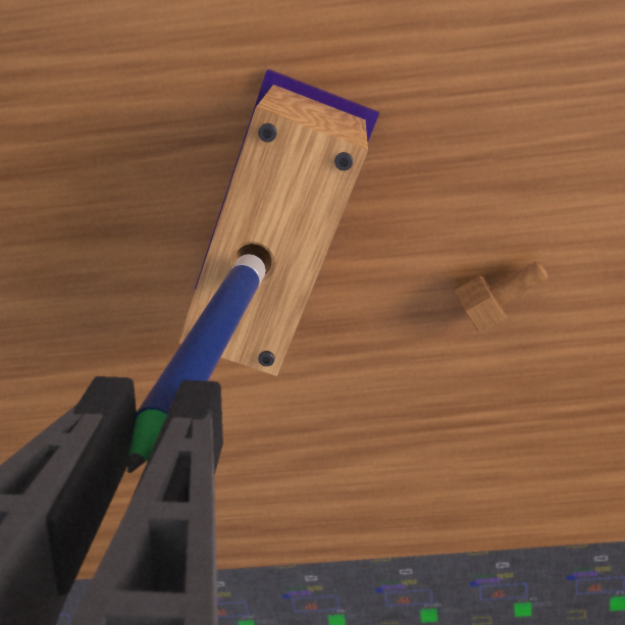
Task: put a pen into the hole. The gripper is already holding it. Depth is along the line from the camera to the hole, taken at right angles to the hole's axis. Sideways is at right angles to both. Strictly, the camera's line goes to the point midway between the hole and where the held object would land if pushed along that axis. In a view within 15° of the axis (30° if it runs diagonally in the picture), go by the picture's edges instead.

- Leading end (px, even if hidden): (250, 267)
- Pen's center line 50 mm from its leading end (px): (203, 346)
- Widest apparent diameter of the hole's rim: 38 px
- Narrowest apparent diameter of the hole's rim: 34 px
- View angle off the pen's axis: 26.1 degrees
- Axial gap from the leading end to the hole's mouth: 4 mm
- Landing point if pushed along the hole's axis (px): (252, 262)
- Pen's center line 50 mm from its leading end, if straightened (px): (222, 347)
